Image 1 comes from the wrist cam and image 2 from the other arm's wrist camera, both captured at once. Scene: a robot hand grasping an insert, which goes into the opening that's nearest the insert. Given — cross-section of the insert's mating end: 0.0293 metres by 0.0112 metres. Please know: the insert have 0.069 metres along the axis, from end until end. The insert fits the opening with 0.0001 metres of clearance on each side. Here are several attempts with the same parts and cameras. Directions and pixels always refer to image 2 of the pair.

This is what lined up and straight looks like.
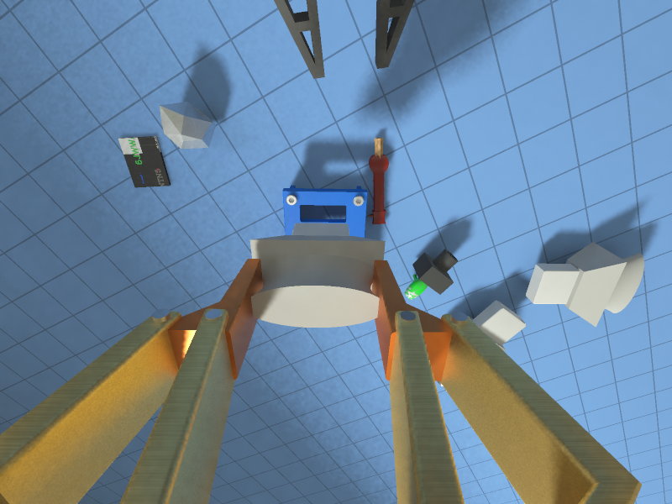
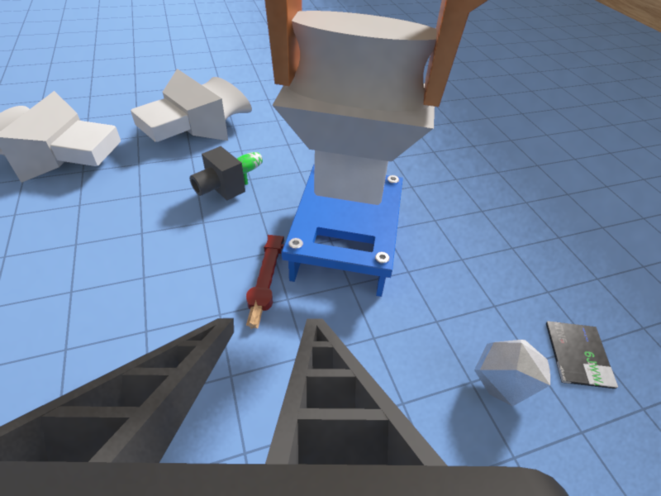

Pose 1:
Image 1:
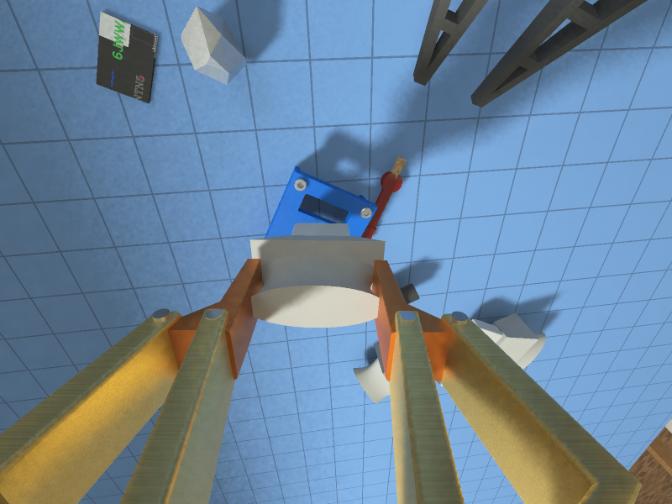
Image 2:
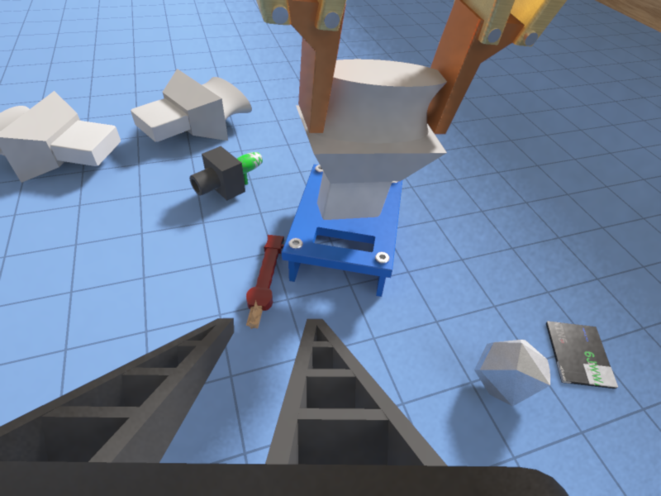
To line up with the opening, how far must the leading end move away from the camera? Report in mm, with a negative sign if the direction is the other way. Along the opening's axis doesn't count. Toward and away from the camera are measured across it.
-7.6
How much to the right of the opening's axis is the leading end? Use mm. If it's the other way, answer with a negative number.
+0.6
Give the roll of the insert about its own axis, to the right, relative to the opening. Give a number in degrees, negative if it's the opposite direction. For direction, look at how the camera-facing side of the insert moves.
+25
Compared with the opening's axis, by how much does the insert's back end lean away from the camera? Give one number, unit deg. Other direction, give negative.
-1

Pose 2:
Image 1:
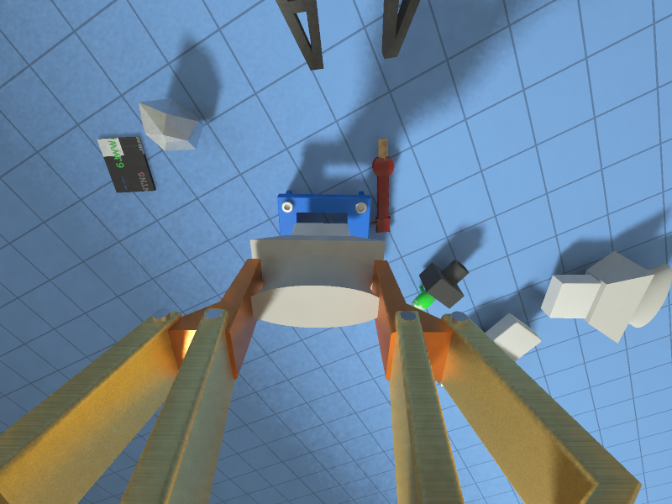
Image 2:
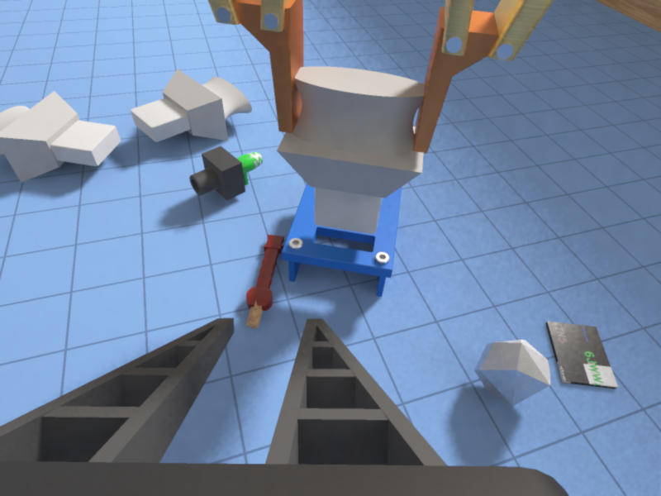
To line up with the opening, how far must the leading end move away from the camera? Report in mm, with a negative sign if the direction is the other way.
-2.2
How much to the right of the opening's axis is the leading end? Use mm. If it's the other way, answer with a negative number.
+0.2
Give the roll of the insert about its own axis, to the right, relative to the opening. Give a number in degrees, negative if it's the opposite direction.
0
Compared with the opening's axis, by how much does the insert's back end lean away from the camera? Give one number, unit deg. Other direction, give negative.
0

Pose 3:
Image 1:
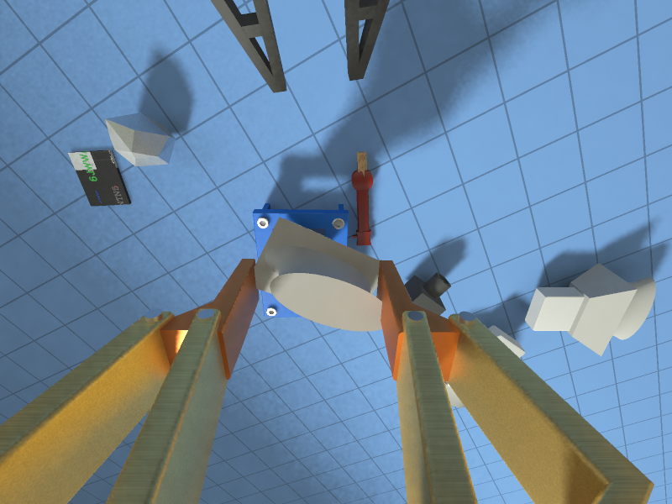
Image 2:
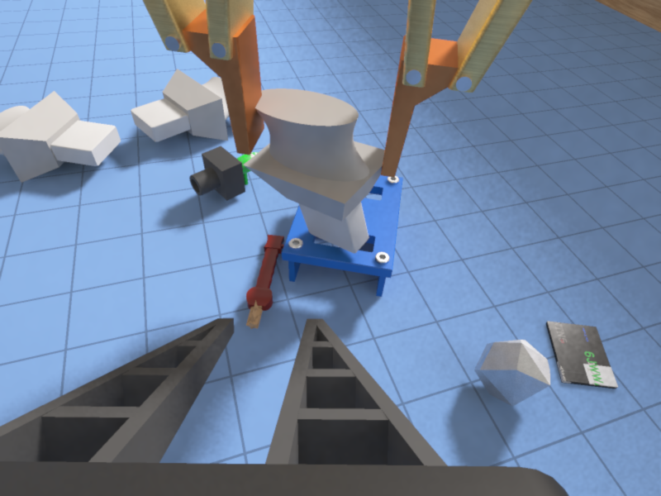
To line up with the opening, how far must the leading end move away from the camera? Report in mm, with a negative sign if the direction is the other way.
+2.1
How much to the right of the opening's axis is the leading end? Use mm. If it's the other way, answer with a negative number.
-2.9
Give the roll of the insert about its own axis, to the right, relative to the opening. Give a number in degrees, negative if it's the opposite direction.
-29
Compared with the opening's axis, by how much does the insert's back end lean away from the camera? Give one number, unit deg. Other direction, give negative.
-2

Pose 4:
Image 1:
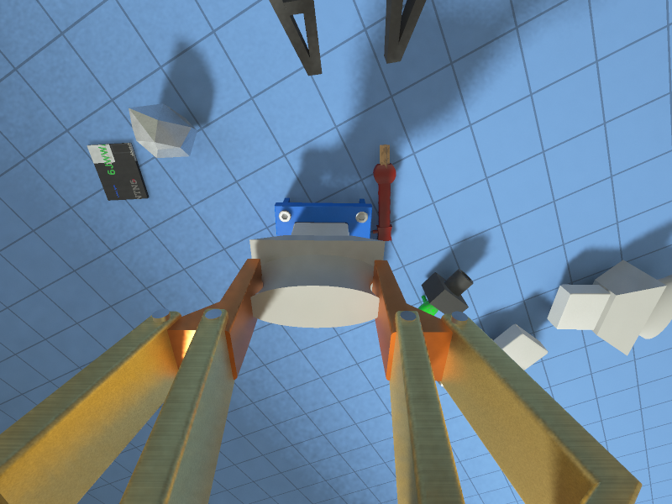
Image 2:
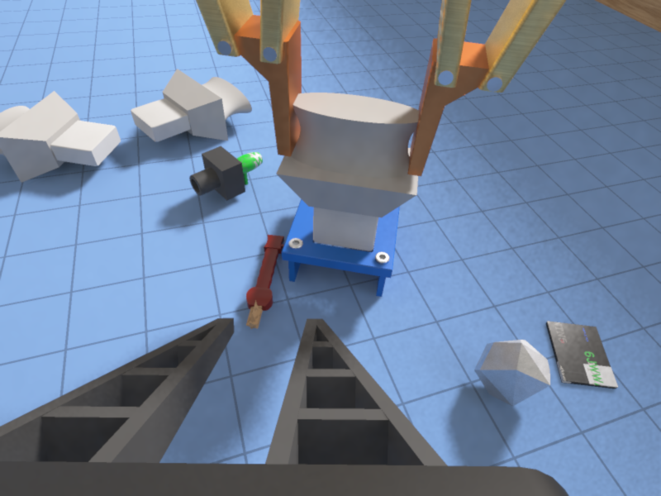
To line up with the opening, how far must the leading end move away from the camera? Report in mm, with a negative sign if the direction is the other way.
0.0
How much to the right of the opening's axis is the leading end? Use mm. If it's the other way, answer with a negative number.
0.0
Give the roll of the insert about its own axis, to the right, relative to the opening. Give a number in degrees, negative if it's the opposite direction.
0
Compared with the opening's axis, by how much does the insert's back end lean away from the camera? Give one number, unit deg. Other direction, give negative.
0
